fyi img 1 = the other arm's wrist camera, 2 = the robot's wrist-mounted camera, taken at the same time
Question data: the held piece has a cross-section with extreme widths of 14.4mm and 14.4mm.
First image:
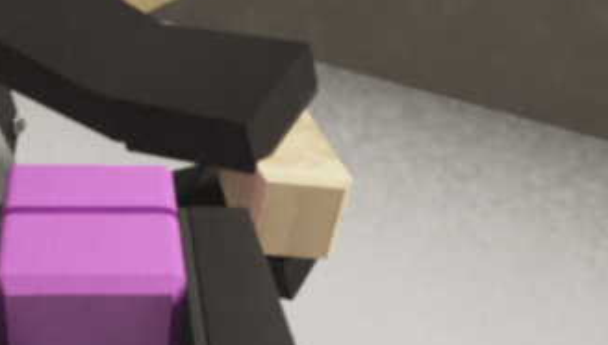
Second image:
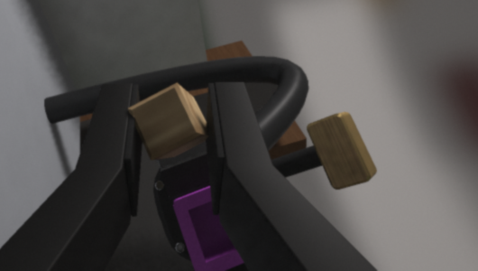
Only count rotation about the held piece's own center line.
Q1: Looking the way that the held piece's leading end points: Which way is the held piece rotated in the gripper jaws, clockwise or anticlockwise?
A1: anticlockwise
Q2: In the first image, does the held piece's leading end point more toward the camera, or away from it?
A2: toward
